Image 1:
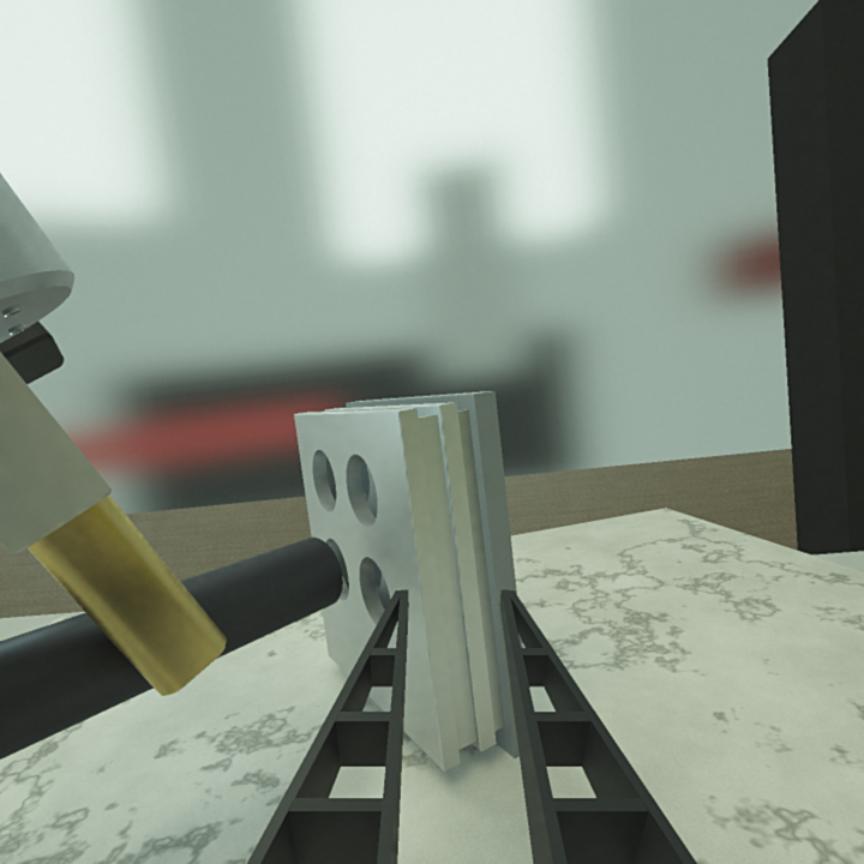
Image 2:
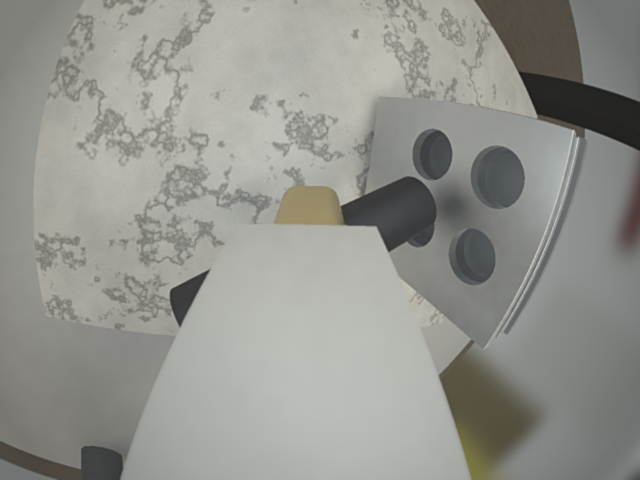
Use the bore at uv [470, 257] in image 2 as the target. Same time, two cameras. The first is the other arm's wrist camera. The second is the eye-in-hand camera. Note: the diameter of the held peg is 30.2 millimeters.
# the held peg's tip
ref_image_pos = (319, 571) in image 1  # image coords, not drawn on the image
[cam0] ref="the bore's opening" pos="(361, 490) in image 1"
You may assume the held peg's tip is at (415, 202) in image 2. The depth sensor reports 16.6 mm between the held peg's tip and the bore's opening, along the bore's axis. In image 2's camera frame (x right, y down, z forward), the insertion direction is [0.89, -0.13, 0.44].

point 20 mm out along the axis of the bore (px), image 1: (314, 501)
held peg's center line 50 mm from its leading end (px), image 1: (210, 614)
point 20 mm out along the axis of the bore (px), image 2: (450, 264)
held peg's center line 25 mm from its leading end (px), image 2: (380, 221)
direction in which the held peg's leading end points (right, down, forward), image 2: [0.86, -0.43, 0.28]
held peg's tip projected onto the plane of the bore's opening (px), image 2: (434, 201)
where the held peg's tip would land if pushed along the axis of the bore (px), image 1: (354, 561)
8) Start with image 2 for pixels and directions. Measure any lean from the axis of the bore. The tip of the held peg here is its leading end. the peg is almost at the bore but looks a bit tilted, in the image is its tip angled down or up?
its tip is angled up.
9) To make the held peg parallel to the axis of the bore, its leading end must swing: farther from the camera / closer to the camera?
farther
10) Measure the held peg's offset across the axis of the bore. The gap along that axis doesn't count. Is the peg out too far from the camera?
Yes
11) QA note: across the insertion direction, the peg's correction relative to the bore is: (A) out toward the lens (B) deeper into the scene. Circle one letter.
A
